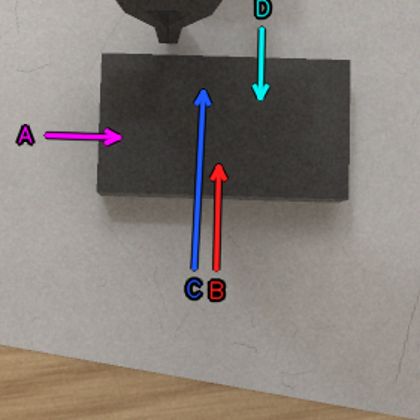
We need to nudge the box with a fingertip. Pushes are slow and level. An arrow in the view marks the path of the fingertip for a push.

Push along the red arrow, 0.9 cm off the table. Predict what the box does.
It slides along with almost no turn.
